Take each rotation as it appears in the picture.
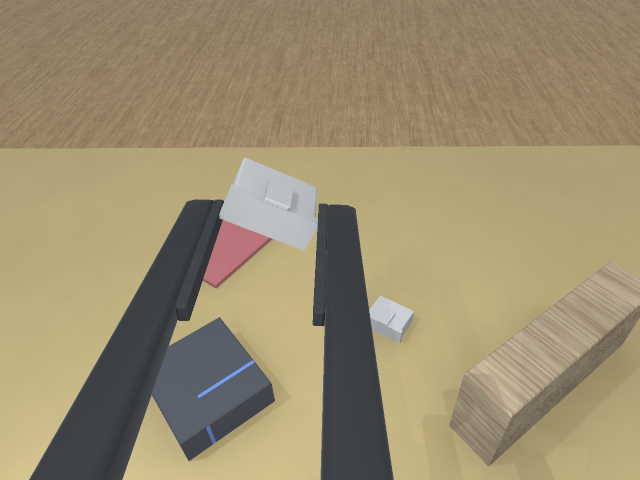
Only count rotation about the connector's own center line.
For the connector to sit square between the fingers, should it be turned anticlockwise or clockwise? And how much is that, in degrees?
24° anticlockwise
